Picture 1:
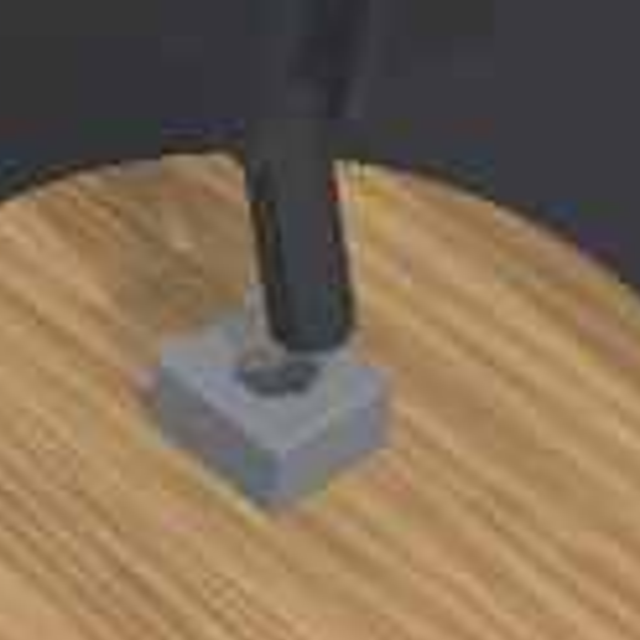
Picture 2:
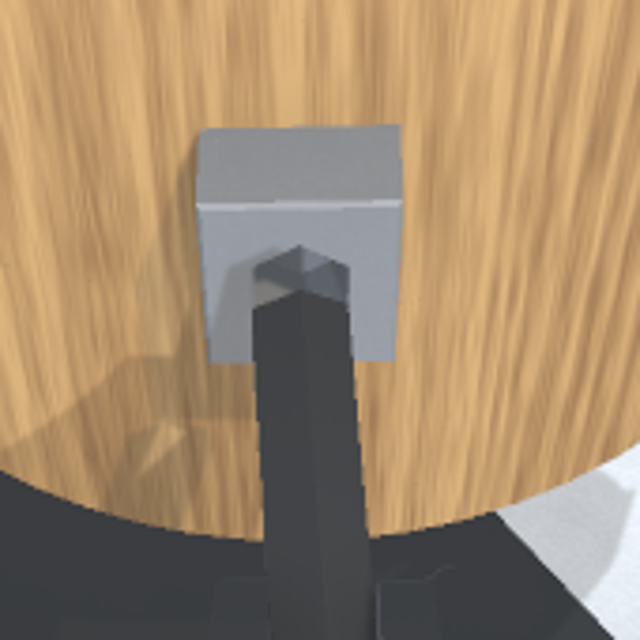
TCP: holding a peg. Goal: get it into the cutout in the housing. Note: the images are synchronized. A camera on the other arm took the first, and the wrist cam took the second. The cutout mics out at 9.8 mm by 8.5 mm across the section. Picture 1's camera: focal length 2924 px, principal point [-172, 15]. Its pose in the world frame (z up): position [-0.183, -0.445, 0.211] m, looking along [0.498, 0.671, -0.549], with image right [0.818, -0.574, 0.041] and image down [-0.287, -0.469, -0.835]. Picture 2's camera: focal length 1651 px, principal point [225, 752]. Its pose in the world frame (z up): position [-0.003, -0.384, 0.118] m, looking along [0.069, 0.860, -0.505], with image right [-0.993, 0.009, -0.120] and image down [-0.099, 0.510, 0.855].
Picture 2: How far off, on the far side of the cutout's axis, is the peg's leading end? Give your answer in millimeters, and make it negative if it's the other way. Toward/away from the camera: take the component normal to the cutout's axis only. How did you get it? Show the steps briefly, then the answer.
Picture 2: tip at [299, 320], cutout at [300, 289]
Picture 1: tip at [314, 331], cutout at [274, 367]
Let g be the gap along the axis, d the offset away from picture 2's camera, and s the offset to the right in picture 2
s ≈ 0.0 mm
In picture 2 it looks 2.5 mm out along the axis: 0.69 g + 0.73 d = 2.5
In picture 1 it looks 3.8 mm across the axis (right is positive): -0.72 d - 0.69 s = 3.8
Solving: g = 9.2 mm, d = -5.3 mm
Final answer: -5.3
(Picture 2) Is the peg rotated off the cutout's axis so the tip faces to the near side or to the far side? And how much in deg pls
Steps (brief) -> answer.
If it were straight, the peg would be seen about 44° from end-on
It's seen about 56° from end-on
Its tail end leans 56 - 44 = 12° to the far side, so its tip points to the near side
Final answer: Near side, 12°
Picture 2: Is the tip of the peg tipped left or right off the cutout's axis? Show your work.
Tip at [299, 320]
20 mm back along its center line: [315, 531]
If it were straight, that would be at [297, 505]
The difference has a component of 18.0 px right
At about 12.6 px/mm, that's 18.0 / 12.6 = 1.4 mm
Its tail end leans asin(1.4 / 20) = 4° that way, so its tip points left
Final answer: Left
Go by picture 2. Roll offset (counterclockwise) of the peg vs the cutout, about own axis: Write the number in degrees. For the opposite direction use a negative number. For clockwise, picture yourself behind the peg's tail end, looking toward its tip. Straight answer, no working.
-2
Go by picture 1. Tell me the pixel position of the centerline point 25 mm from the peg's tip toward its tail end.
[284, 137]
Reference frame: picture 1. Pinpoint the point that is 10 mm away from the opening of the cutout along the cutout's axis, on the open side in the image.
[279, 299]
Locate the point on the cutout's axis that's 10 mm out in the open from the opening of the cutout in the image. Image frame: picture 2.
[299, 371]
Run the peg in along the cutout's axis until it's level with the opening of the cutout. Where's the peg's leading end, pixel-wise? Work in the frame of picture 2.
[299, 244]
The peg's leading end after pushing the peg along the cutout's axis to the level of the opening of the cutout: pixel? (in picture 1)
[308, 393]
